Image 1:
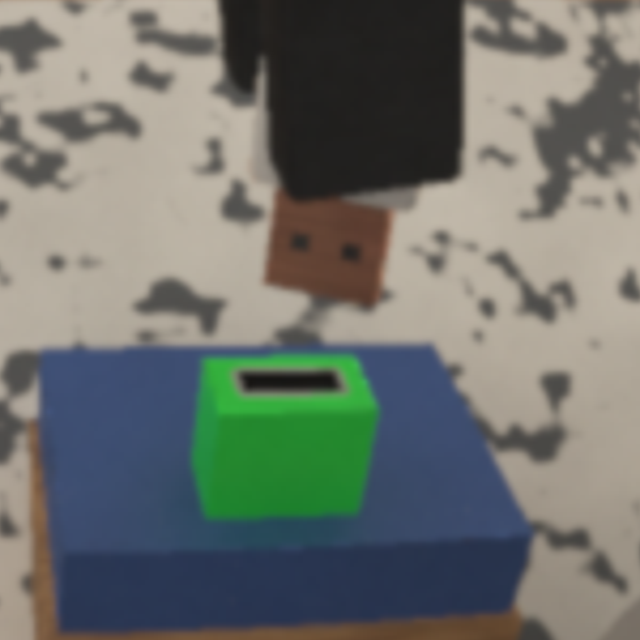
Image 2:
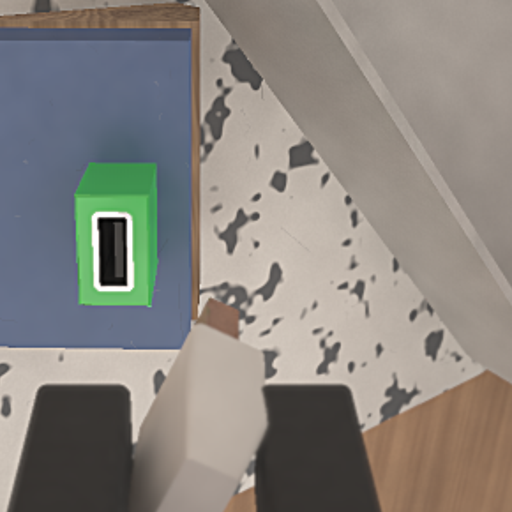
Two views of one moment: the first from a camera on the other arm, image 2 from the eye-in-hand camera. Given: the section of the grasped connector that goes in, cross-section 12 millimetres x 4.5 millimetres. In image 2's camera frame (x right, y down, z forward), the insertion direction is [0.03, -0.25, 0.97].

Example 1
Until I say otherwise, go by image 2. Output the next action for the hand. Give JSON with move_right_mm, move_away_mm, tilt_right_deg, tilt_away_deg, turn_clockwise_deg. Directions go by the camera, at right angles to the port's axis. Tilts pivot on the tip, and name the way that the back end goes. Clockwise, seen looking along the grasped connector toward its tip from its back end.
{"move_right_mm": -15.4, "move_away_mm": -0.2, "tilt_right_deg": 2, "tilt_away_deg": 1, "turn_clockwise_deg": -25}
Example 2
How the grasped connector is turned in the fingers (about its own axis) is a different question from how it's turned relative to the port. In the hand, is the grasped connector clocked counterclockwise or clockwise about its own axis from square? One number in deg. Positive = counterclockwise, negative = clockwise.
-25
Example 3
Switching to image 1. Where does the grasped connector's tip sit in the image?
[322, 288]
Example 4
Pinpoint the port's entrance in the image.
[290, 381]
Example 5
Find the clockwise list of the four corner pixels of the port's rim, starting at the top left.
[236, 371], [334, 370], [343, 391], [244, 393]
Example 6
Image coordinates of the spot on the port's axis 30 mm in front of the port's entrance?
[321, 151]
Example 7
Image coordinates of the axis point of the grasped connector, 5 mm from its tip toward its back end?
[329, 244]
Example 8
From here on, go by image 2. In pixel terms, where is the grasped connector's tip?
[205, 339]
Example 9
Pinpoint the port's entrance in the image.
[113, 252]
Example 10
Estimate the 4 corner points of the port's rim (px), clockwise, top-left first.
[97, 216], [126, 216], [128, 287], [99, 286]
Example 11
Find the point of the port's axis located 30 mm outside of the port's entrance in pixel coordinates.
[82, 356]
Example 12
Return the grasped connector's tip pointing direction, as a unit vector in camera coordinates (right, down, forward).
[0.06, -0.24, 0.97]
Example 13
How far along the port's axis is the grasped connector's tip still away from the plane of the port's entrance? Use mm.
21 mm
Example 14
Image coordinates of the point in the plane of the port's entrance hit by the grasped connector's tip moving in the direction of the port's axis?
[207, 267]
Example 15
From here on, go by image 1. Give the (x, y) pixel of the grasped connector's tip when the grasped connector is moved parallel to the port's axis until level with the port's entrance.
[296, 456]
